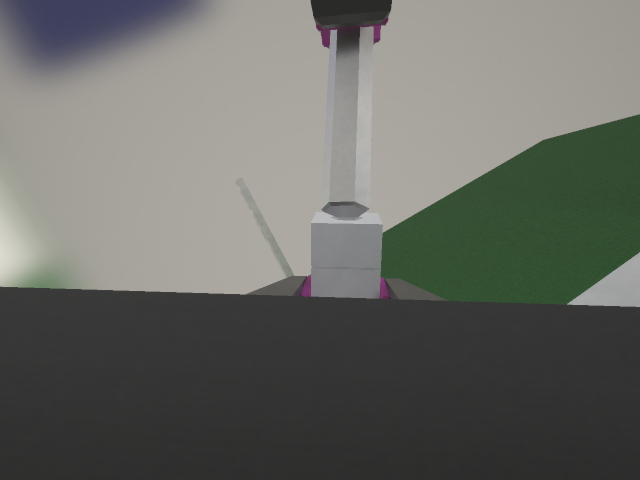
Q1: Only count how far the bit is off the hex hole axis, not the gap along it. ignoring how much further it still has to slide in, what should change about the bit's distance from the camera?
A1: make it farther

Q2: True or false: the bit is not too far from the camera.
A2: True

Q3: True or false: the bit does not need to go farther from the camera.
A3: False

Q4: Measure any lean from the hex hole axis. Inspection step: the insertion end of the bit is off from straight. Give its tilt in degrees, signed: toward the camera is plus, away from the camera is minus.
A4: 28°
